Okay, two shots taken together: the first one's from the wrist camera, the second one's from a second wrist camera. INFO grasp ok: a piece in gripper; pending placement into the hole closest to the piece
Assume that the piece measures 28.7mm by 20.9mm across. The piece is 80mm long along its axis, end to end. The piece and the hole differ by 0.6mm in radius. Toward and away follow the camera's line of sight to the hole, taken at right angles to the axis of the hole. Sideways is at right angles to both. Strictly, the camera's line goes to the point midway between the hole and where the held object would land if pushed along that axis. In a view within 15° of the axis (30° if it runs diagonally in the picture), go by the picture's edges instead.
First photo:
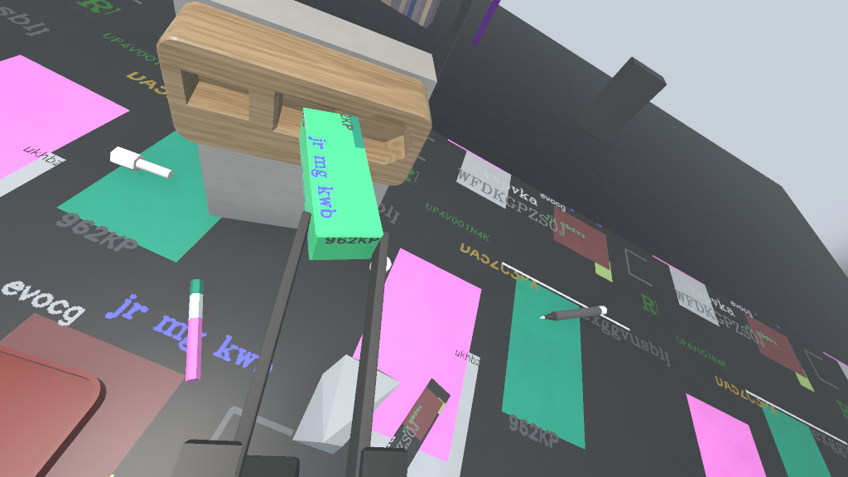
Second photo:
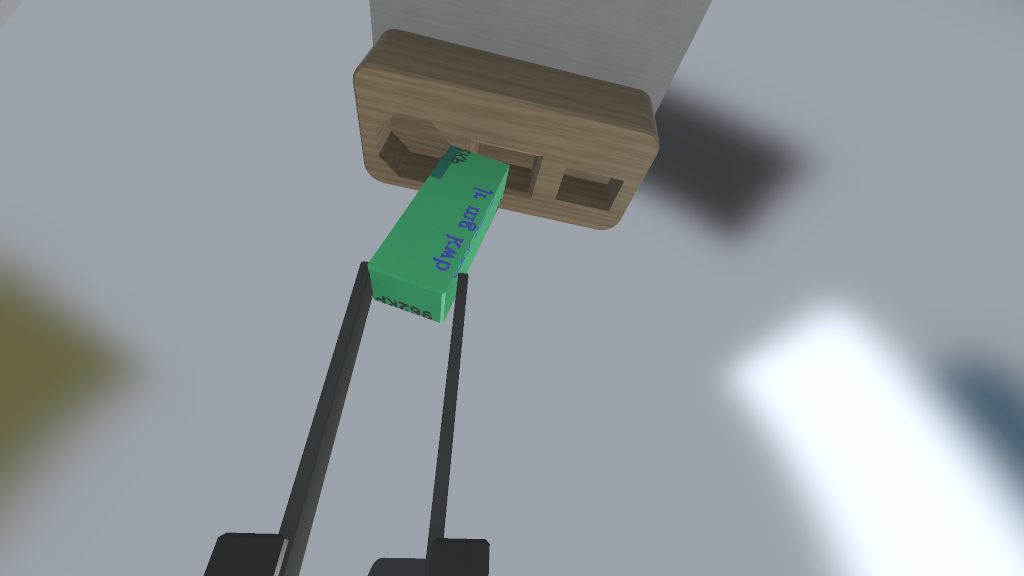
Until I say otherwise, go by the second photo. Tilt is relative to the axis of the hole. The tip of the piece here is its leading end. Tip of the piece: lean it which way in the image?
Left
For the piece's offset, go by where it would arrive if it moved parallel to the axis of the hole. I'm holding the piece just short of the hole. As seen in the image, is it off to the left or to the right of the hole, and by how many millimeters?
To the left, 11 mm
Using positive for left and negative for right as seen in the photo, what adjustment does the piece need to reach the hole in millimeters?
-11 mm
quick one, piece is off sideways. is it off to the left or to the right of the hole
to the left
